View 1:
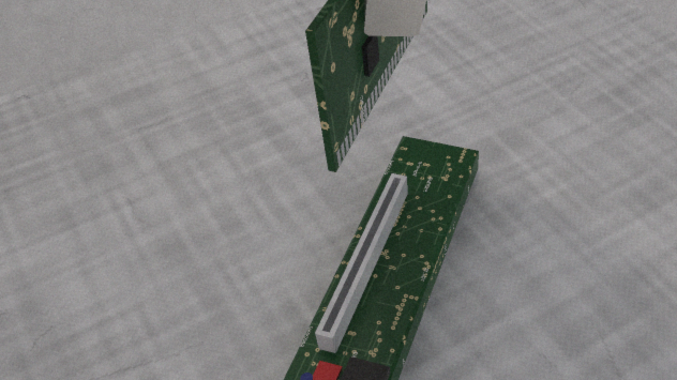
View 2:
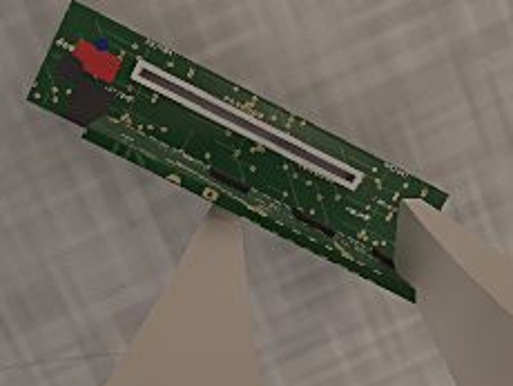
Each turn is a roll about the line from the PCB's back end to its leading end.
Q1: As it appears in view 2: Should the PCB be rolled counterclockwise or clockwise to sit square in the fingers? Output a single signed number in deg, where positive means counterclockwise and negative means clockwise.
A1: 26
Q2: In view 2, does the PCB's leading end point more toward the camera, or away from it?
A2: away
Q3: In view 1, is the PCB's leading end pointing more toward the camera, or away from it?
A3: away
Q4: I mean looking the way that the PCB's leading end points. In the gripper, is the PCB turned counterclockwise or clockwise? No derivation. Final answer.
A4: clockwise
